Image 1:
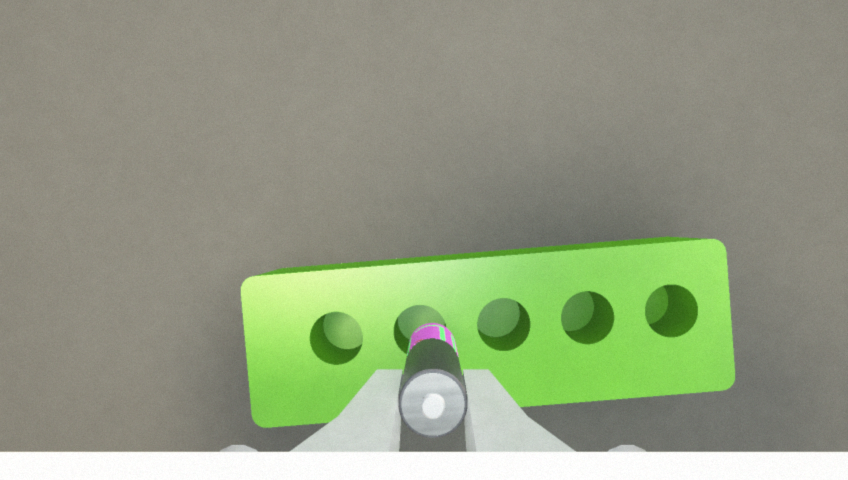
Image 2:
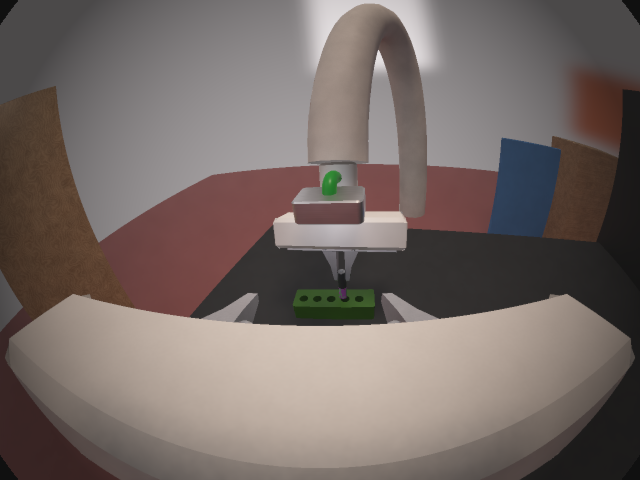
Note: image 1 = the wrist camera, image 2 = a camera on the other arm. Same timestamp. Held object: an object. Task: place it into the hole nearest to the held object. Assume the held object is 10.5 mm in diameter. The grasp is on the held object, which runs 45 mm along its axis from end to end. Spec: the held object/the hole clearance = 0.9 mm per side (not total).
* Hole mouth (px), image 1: (420, 331)
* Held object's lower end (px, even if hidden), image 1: (432, 345)
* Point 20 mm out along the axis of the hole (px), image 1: (417, 350)
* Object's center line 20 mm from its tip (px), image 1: (432, 366)
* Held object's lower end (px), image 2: (343, 296)
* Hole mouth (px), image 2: (345, 298)
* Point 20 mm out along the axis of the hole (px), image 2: (344, 288)
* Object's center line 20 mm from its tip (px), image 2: (342, 285)
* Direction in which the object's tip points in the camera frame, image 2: [0.12, 0.86, 0.51]
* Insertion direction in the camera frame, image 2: [0.11, 0.86, 0.50]
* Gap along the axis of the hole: 2 mm
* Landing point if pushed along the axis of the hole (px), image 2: (343, 297)
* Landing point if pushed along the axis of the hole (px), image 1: (432, 344)

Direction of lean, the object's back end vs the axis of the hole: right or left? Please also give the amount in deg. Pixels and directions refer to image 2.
0°

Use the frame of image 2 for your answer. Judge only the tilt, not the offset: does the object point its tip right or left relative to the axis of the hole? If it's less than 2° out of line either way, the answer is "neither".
neither

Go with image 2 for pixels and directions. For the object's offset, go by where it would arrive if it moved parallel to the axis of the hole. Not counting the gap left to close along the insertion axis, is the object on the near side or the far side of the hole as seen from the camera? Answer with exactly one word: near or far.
far

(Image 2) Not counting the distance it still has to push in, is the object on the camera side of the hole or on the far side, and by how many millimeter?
On the far side, 3 mm.

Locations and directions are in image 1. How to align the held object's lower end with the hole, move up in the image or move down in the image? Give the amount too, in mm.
3 mm up
